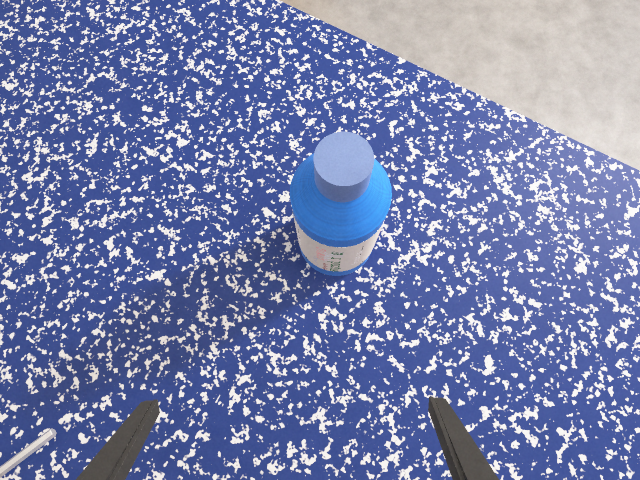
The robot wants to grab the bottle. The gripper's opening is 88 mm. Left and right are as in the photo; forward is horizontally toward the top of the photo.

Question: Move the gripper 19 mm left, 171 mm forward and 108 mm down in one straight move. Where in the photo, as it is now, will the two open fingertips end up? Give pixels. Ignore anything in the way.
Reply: (218, 127) and (345, 126)

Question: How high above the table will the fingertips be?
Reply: 46 mm

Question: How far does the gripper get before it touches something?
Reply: About 106 mm
